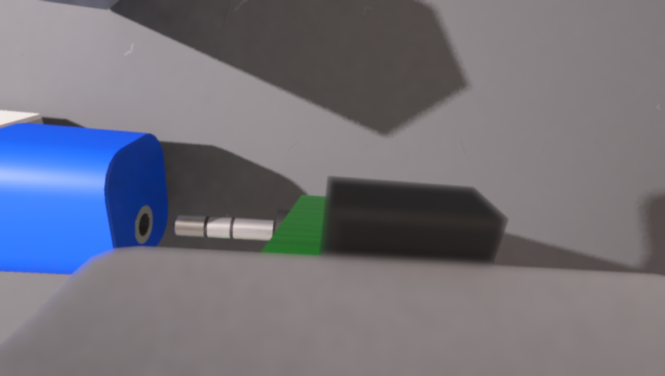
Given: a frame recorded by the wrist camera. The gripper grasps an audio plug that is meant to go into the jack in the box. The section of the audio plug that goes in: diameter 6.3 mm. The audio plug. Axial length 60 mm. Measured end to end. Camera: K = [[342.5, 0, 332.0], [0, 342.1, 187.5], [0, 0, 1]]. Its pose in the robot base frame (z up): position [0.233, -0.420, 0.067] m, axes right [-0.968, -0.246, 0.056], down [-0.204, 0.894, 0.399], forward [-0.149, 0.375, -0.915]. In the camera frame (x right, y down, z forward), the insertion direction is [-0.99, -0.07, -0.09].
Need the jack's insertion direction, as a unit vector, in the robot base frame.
[0.99, 0.15, 0.00]
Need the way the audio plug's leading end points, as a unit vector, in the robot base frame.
[0.99, 0.15, 0.00]
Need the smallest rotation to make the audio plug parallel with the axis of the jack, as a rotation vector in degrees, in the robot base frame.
[0, 0, 0]
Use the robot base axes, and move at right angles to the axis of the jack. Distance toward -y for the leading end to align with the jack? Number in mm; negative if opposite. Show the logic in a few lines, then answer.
Move toward the bottom of the picture ≈ 0.5 mm, along [-0.12, 0.85, 0.52]
Move further from the camera ≈ -0.8 mm, along [-0.07, 0.51, -0.86]
y: 0.5 × 0.85 + -0.8 × 0.51 = 0.0 mm
So: 0.0
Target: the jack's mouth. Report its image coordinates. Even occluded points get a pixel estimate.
[144, 224]
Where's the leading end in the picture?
[175, 224]
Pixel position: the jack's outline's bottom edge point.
[142, 236]
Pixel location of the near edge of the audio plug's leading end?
[172, 224]
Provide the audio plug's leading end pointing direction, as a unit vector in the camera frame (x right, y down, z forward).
[-0.99, -0.07, -0.09]
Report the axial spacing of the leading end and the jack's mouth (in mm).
8.6 mm
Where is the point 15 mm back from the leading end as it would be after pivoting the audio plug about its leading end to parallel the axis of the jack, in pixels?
[226, 227]
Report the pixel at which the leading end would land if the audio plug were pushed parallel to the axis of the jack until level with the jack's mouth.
[145, 222]
